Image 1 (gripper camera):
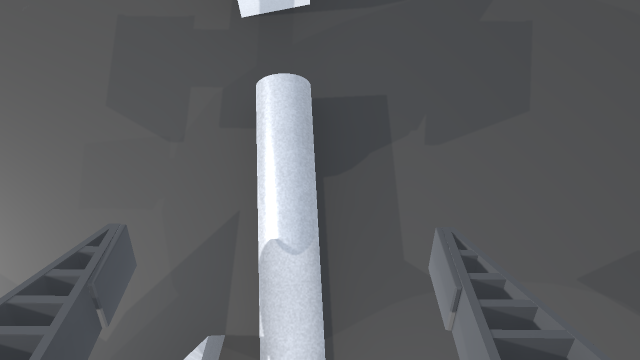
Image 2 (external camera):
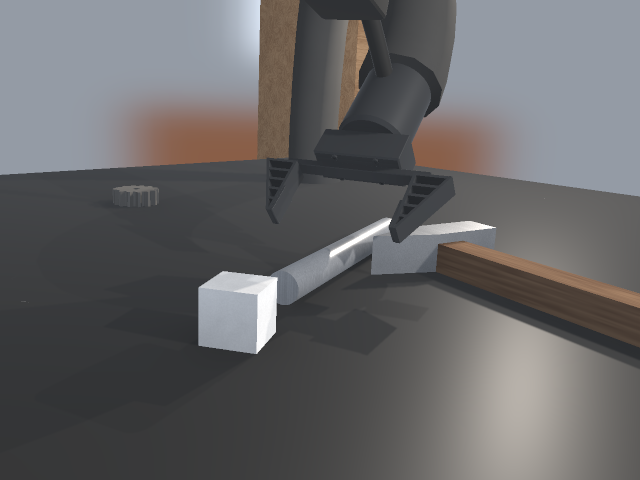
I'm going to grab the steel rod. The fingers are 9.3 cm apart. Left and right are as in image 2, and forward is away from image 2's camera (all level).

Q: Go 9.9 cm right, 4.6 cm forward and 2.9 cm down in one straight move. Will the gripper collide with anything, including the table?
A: Yes
